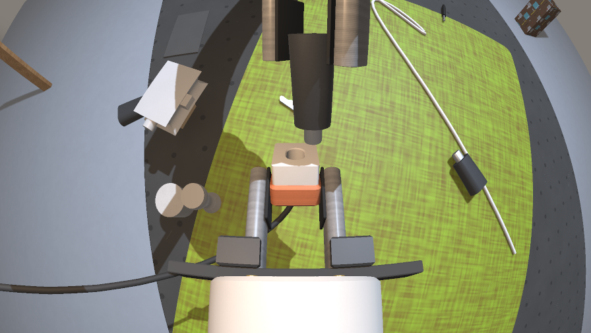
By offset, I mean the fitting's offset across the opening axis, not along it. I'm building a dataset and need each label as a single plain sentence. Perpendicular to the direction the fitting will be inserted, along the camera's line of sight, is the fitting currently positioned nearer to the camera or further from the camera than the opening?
It is positioned nearer to the camera.

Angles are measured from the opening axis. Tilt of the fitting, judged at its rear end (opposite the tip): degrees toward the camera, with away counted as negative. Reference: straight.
2°

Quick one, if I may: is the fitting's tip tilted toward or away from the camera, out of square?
Away

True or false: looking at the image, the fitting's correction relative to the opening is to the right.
False

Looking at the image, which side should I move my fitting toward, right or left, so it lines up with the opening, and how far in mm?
Left, 8.7 mm

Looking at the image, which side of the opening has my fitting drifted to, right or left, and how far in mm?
Right, 8.7 mm

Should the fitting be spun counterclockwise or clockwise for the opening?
Counterclockwise

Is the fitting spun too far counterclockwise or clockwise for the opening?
Clockwise

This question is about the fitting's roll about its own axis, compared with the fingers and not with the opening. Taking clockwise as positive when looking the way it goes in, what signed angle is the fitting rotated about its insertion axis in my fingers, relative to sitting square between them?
-25°

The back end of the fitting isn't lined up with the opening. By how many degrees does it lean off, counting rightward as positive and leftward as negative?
-2°

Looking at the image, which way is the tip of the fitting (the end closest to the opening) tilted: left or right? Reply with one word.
right
